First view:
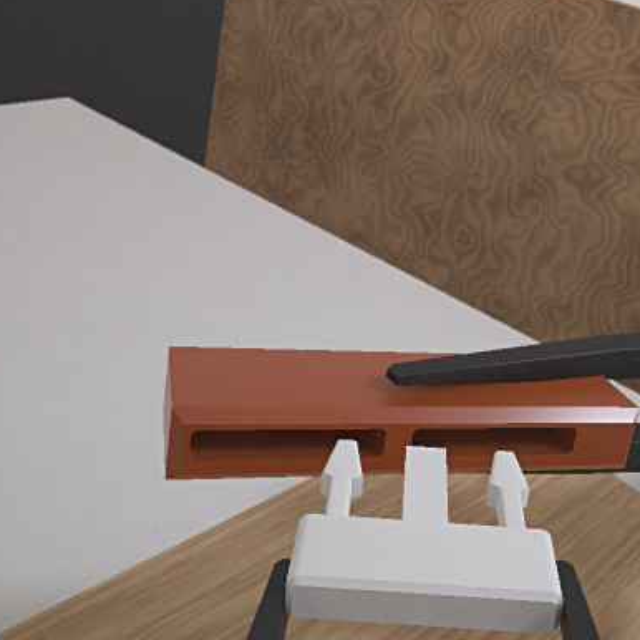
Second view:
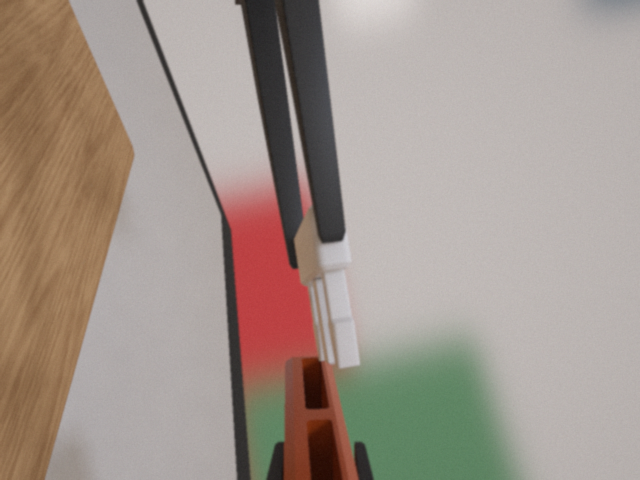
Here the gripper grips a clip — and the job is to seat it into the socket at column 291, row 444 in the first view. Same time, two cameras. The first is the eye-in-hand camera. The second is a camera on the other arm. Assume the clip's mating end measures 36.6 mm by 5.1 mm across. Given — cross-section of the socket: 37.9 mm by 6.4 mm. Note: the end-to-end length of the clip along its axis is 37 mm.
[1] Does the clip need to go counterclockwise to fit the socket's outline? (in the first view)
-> No
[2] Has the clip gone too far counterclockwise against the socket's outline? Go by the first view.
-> Yes
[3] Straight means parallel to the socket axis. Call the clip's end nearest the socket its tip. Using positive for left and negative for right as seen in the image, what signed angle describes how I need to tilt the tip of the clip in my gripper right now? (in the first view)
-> 18°
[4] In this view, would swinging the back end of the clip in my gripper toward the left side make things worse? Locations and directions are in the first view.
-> Yes
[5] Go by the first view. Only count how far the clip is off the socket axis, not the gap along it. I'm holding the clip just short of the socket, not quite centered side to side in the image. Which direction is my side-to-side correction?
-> Leftward.
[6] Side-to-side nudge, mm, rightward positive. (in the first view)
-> -22 mm
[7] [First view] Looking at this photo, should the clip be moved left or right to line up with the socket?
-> It should be moved left.
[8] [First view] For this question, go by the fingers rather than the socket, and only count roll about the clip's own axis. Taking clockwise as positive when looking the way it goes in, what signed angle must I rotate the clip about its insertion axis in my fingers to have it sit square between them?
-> -4°
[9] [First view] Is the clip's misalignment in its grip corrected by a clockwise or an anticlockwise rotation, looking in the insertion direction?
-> Anticlockwise
